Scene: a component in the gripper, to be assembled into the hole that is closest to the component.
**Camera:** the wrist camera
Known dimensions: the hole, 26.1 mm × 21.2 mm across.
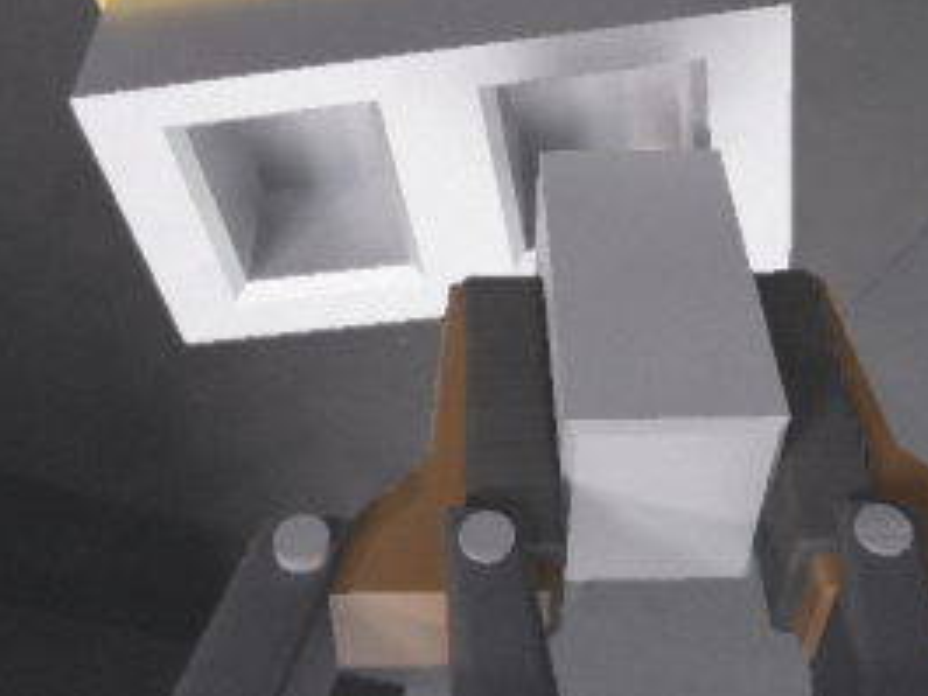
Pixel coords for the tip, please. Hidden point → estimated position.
(620, 227)
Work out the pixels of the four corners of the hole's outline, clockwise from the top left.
(495, 97), (690, 72), (700, 242), (526, 261)
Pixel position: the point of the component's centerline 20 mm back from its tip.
(642, 365)
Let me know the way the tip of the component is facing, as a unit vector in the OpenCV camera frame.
[-0.02, -0.67, 0.75]
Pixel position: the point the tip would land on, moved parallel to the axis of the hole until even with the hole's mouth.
(614, 176)
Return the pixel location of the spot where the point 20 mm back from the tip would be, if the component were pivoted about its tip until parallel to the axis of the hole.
(637, 368)
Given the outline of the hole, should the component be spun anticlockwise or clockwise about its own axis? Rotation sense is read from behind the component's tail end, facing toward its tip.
anticlockwise
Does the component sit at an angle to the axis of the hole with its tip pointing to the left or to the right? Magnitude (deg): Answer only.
1 degree left
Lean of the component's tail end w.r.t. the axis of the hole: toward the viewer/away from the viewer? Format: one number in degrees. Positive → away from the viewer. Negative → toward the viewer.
-1
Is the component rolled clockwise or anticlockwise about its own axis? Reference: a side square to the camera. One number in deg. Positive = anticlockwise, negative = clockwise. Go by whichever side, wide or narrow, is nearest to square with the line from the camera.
-11
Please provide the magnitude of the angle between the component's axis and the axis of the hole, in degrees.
2
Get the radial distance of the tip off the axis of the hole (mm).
1.4
